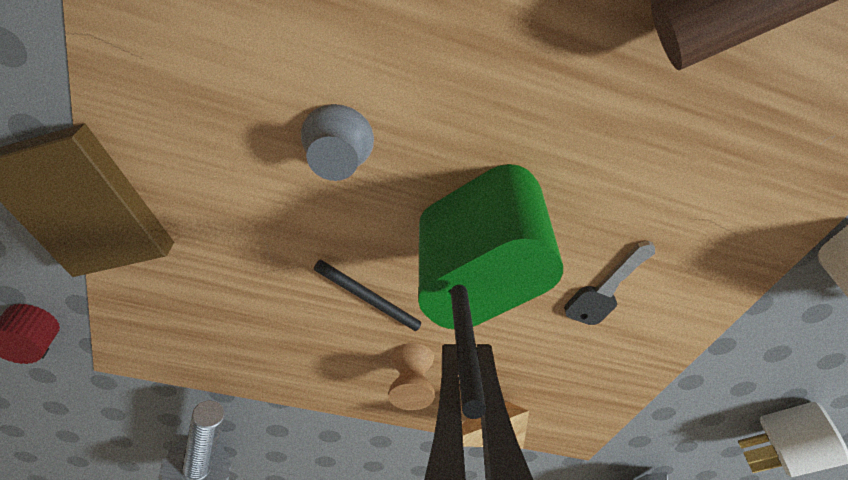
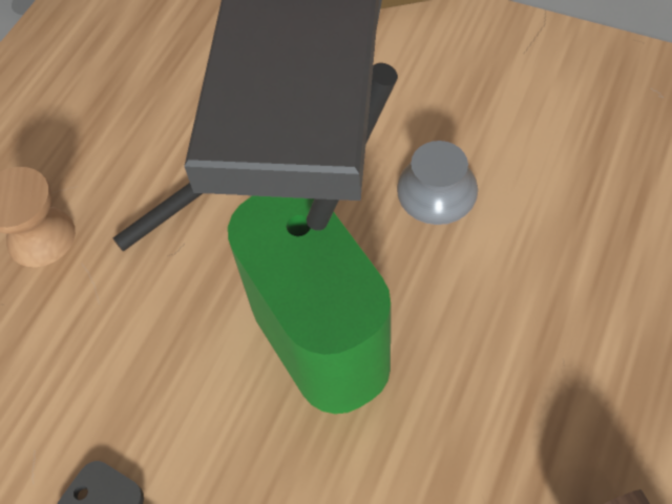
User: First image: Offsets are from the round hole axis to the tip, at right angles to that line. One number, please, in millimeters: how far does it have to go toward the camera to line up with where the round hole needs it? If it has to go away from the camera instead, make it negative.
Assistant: -5.0 mm

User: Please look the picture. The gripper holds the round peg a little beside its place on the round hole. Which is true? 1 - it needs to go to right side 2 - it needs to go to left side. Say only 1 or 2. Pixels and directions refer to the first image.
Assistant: 2

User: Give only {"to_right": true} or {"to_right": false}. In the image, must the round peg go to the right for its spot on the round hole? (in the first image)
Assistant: {"to_right": false}

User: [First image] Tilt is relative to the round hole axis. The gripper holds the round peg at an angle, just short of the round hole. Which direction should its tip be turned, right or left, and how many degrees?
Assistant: Right, 1.6 degrees

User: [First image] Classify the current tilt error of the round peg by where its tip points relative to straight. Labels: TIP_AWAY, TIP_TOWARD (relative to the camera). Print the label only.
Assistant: TIP_AWAY
